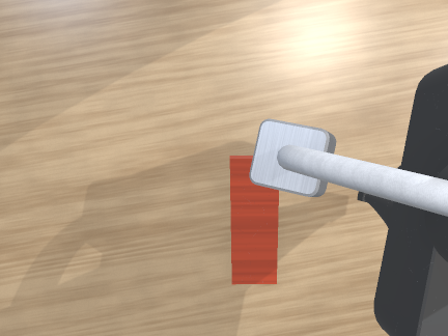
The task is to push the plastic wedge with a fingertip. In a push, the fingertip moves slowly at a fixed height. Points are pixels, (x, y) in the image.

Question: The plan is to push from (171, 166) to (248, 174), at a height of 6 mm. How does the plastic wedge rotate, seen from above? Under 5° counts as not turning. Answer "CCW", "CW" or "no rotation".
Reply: CW

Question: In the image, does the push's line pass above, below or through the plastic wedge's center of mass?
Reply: Above it

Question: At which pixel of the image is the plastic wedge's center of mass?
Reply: (253, 202)

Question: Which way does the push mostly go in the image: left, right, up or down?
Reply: right
